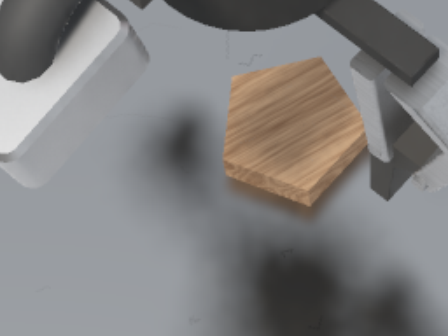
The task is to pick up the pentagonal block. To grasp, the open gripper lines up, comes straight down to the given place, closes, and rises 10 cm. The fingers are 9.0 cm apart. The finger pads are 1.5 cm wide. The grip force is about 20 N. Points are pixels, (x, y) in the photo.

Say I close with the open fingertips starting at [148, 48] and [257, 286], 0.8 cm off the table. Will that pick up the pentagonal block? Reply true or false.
false
